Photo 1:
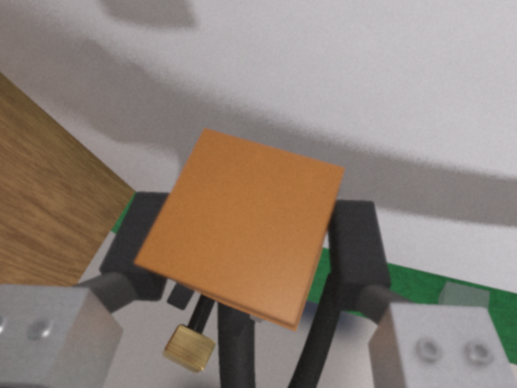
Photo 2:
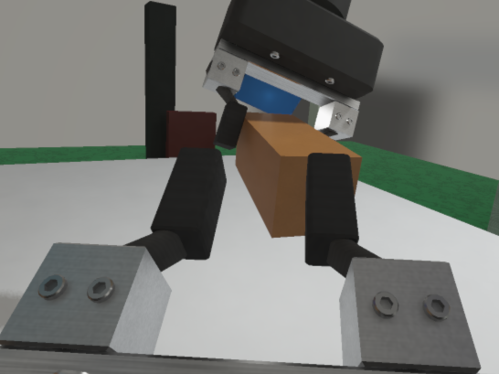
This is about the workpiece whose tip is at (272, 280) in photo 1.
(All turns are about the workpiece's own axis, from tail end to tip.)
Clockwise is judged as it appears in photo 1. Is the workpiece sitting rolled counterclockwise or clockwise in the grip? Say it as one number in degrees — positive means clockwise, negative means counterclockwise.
17
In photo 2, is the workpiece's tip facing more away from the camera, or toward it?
Toward
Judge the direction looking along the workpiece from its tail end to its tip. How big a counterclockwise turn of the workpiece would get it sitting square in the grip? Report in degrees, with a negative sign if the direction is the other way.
17
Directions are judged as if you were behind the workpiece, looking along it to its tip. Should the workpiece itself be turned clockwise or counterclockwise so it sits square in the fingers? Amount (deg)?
Counterclockwise, 17°
